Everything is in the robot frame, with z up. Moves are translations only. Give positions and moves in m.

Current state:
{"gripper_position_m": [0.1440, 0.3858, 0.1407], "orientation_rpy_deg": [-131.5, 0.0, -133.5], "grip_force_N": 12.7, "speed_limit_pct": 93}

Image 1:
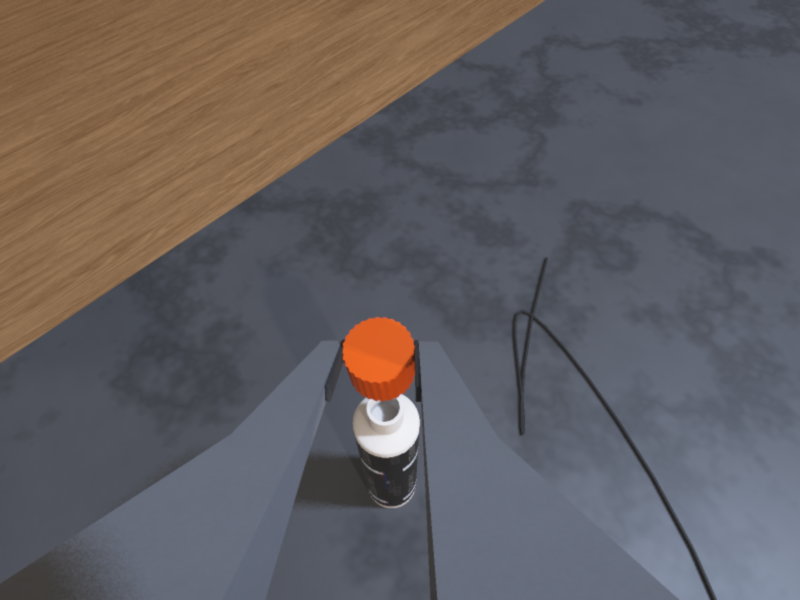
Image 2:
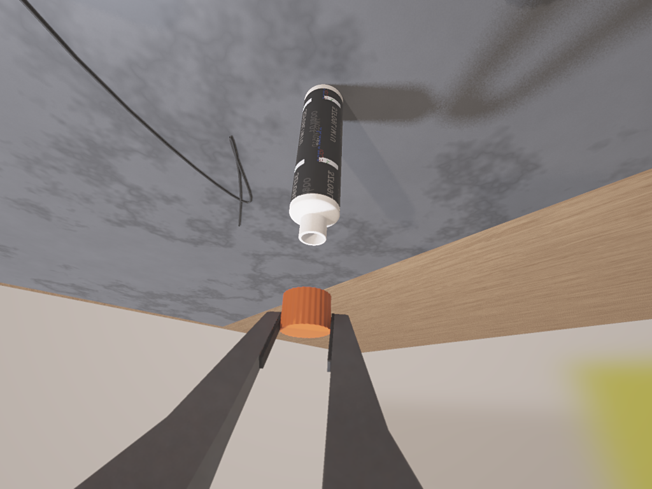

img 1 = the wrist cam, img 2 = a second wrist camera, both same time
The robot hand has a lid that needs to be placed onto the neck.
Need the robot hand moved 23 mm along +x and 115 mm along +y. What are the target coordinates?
[0.1670, 0.5008, 0.1407]
